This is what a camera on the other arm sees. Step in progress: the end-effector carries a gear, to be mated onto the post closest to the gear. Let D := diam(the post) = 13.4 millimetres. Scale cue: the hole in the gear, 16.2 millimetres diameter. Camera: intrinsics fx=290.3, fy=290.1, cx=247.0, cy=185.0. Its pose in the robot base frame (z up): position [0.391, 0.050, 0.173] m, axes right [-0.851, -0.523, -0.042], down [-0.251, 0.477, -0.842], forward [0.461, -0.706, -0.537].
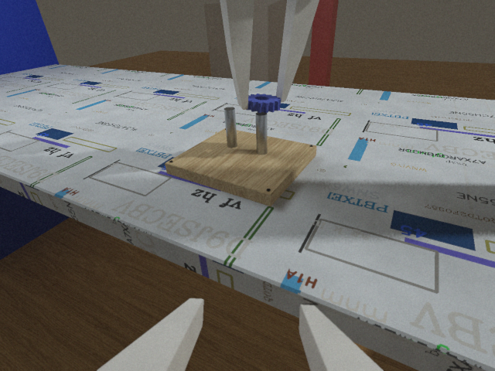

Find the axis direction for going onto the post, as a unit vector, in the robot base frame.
[0.00, 0.00, -1.00]

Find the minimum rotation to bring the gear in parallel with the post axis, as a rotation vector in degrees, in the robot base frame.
[-4, 3, 0]

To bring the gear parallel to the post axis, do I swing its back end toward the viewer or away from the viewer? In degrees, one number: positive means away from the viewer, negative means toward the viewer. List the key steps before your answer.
If it were straight, the gear would be seen about 72° from end-on
It's seen about 74° from end-on
Its back end leans 74 - 72 = 2° away from the viewer, so its leading end points toward the viewer
So: -2

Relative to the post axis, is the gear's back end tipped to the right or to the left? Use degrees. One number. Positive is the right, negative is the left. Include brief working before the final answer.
Leading end at (261,107)
10 mm back along its center line: (262,98)
If it were straight, that would be at (261,98)
The difference has a component of 0.7 px to the right
At about 0.9 px/mm, that's 0.7 / 0.9 = 0.8 mm
Its back end leans asin(0.8 / 10) = 5° that way, so its leading end points to the left
So: +5

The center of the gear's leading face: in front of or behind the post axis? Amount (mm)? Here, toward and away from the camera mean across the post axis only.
Unclear from this view: somewhere between 5.0 mm in front and 10.0 mm behind. I'd look again from closer, or from another side.

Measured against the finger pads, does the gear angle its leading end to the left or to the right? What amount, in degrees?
Unclear from this view: probably between 16° left and 12° right. I'd look again from closer, or from another side.

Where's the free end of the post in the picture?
(261,113)

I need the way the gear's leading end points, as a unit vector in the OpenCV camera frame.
[-0.03, 0.86, 0.51]

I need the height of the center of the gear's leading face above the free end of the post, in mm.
6.9 mm

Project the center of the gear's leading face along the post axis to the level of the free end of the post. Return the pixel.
(261,113)
